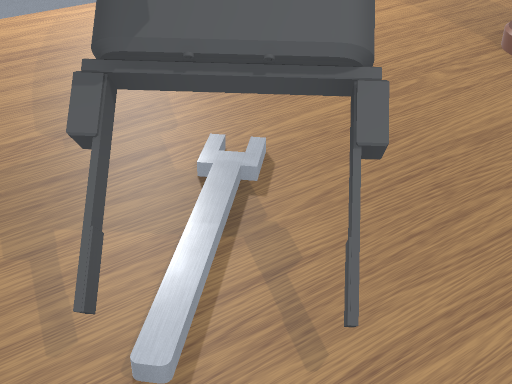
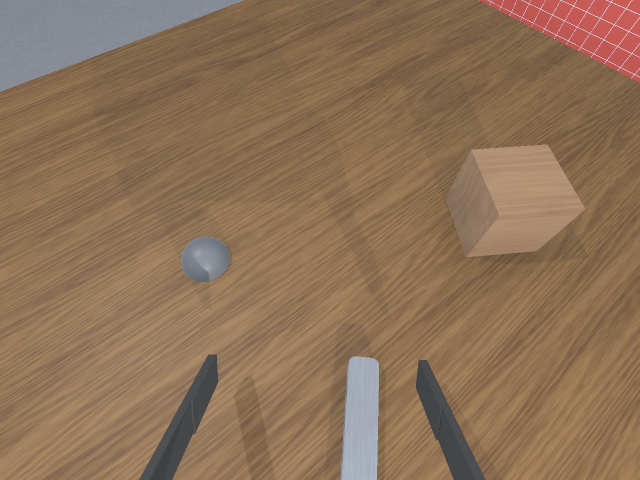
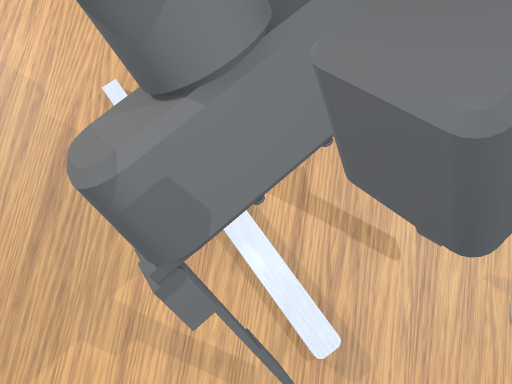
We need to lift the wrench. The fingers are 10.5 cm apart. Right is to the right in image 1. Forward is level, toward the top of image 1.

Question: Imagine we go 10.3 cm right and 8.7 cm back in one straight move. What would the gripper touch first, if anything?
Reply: Nothing
